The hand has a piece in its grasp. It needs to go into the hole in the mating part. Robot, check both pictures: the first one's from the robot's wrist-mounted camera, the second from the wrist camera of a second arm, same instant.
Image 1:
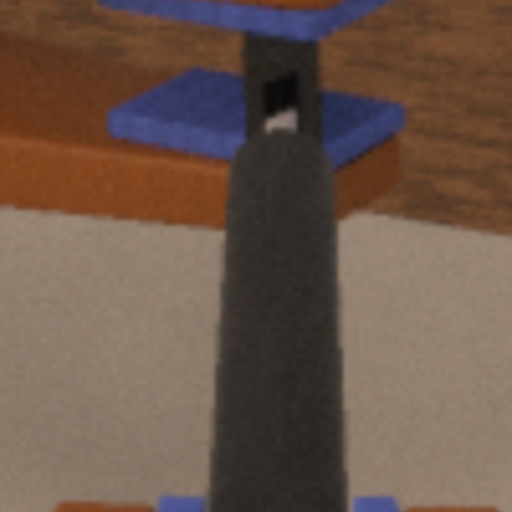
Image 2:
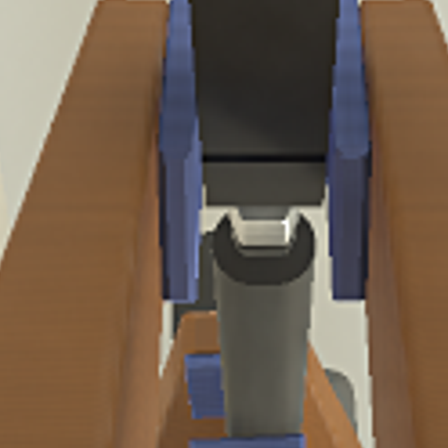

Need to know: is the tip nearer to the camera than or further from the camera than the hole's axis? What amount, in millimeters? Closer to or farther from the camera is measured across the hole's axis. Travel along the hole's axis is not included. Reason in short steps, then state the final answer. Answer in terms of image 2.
Image 2: tip at (263,208), hole at (264,174)
Image 1: tip at (282,143), hole at (282,108)
Let g be the gap along the axis, d the offset away from image 2's camera, and s the offset to the right in image 2
s ≈ 0.0 mm
In image 2 it looks 2.4 mm out along the axis: 0.37 g - 0.93 d = 2.4
In image 1 it looks 0.0 mm across the axis (right is positive): 1.0 d - 0.06 s = 0.0
Solving: g = 6.5 mm, d = 0.0 mm
So: 0.0 mm
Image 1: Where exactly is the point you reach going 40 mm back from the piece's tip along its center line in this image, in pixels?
(279,419)
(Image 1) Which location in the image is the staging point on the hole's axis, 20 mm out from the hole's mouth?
(280,221)
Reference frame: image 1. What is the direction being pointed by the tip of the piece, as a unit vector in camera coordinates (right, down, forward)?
[-0.02, -0.30, 0.95]
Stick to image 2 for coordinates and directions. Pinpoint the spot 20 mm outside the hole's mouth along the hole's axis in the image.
(264,269)
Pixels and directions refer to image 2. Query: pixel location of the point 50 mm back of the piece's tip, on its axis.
(264,389)
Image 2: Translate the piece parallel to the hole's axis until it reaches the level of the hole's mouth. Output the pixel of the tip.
(263,174)
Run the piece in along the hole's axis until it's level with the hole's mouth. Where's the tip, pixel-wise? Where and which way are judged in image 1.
(282,108)
